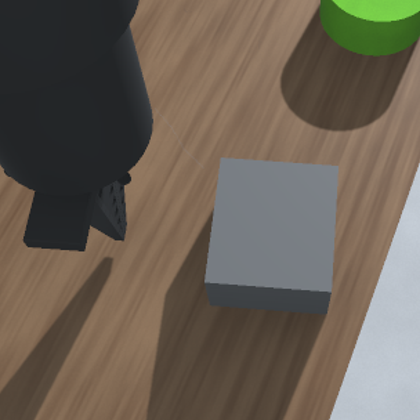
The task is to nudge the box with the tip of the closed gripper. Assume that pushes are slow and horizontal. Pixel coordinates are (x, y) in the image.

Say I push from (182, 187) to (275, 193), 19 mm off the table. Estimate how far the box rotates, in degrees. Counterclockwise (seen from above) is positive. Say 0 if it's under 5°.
-24
